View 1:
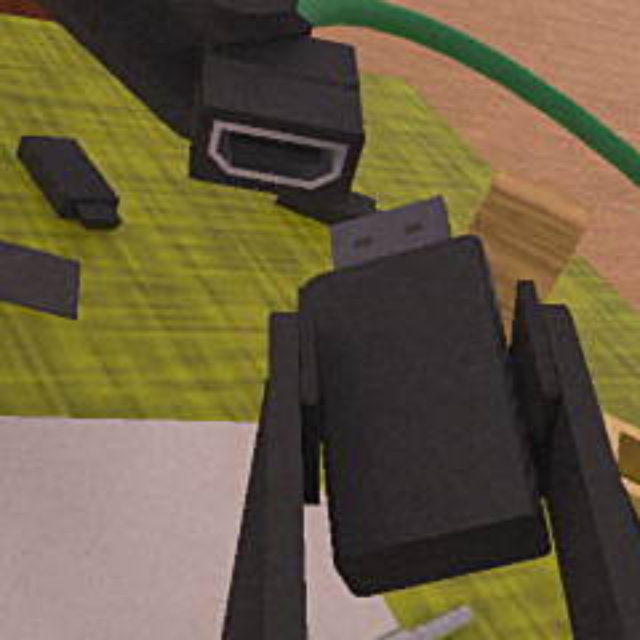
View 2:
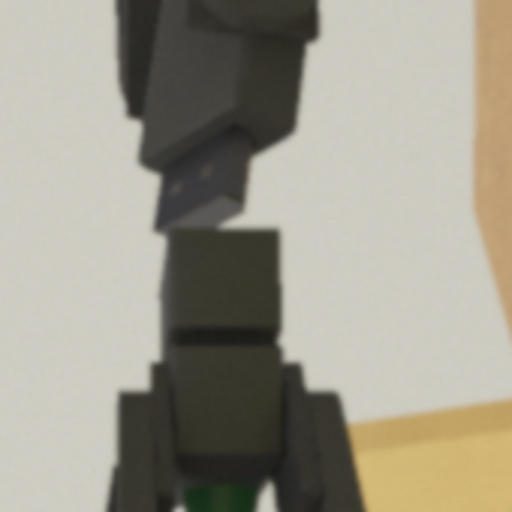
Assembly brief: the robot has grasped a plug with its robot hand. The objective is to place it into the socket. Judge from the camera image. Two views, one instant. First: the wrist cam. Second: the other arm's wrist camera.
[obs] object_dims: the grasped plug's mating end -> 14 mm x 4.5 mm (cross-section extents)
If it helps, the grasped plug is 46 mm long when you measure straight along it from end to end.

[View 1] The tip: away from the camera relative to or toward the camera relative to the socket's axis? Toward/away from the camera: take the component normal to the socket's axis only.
Away
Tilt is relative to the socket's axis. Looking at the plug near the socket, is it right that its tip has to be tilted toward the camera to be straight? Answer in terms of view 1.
No
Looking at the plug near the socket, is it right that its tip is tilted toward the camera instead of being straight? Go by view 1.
Yes
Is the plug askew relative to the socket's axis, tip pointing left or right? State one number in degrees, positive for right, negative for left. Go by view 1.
-2
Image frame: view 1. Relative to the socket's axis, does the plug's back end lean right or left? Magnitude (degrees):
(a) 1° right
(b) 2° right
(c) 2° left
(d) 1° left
b
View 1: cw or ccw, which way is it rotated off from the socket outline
ccw
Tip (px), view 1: (389, 221)
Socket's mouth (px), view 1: (276, 157)
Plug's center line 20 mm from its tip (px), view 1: (410, 351)
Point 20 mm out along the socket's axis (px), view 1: (277, 256)
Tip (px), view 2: (202, 221)
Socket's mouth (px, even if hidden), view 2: (216, 262)
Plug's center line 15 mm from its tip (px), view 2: (219, 105)
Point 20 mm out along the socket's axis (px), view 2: (212, 81)
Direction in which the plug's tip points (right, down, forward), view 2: [-0.16, 0.94, -0.30]
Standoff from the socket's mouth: 9.7 mm
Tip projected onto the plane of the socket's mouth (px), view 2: (203, 303)
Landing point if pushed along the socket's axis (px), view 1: (383, 175)
